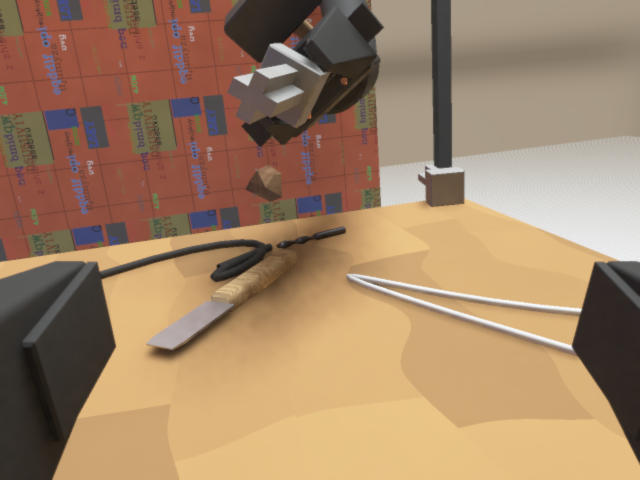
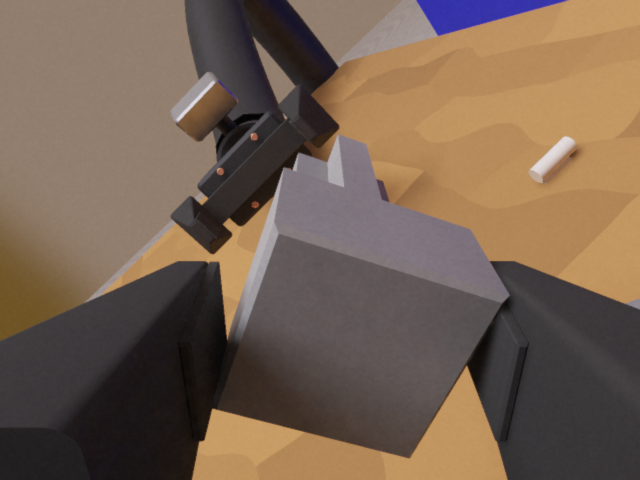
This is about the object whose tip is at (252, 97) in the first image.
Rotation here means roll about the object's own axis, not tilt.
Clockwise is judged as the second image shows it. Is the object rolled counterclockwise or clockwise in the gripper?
clockwise
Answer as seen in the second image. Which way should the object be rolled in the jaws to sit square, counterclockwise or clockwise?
counterclockwise
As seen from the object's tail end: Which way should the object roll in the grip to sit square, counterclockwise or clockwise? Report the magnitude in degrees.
19° counterclockwise
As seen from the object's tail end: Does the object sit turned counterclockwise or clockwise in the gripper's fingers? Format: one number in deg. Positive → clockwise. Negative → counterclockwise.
19
